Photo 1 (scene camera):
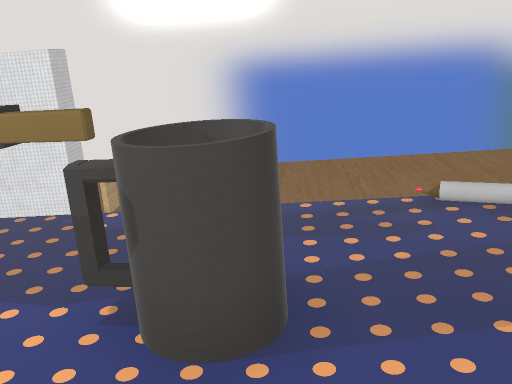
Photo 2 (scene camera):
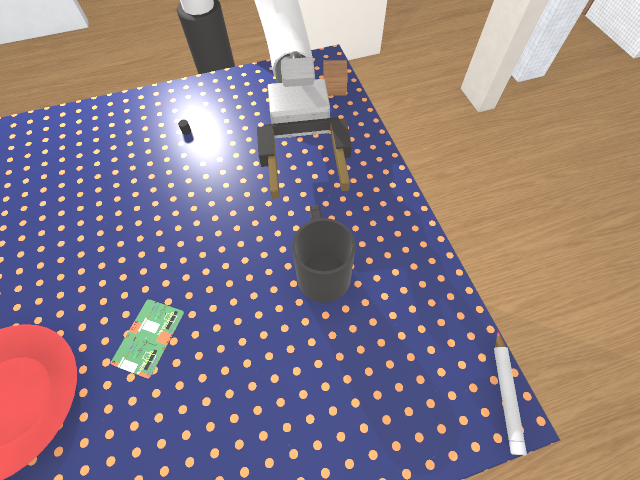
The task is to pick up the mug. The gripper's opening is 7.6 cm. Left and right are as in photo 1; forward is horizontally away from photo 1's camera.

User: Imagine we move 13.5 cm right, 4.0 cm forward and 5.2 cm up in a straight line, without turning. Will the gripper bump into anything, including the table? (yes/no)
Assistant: no
